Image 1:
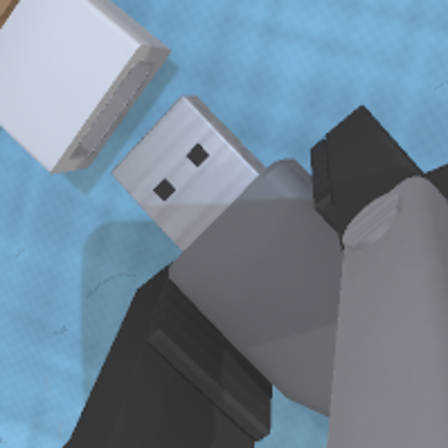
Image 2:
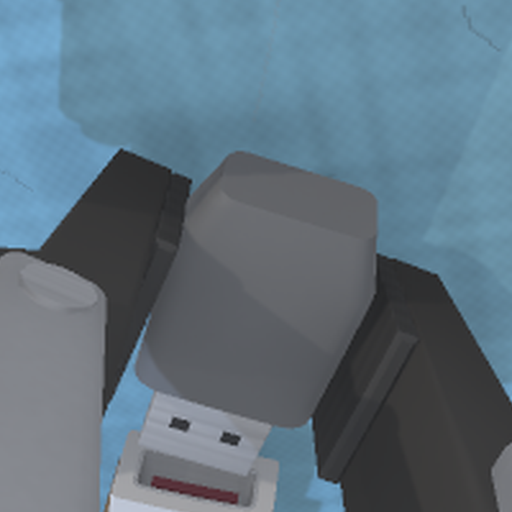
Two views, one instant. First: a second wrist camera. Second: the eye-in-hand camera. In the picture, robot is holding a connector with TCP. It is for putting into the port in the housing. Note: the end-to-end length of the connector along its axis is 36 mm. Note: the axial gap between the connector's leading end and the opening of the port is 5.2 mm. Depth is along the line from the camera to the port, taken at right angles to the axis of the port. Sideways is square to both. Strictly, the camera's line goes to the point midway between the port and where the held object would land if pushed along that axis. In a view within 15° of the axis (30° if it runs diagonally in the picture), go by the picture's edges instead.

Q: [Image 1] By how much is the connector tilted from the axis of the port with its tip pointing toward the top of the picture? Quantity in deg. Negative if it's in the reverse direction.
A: 7
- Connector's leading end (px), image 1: (152, 133)
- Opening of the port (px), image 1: (112, 110)
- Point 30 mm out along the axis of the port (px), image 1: (326, 287)
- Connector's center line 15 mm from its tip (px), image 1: (248, 234)
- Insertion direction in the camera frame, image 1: [-0.78, -0.59, 0.21]
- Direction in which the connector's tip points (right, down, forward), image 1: [-0.70, -0.68, 0.22]
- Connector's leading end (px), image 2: (195, 446)
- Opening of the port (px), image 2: (197, 478)
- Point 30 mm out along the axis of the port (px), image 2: (240, 282)
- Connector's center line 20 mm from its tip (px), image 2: (247, 324)
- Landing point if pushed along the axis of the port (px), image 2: (189, 474)
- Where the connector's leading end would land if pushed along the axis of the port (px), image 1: (118, 103)
